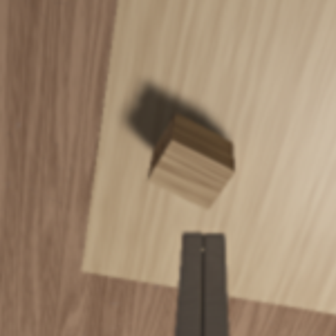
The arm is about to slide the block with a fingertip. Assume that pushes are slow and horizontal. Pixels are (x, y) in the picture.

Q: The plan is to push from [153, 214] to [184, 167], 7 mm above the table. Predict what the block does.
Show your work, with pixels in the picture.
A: In the picture, it goes mostly up.
The center of mass is at [191, 160]. Projected to the push's height, it's at [192, 153].
The push's line passes through the center of mass.
Pushing up, through the center of mass, slides it with almost no turn.
Answer: It slides along with almost no turn.
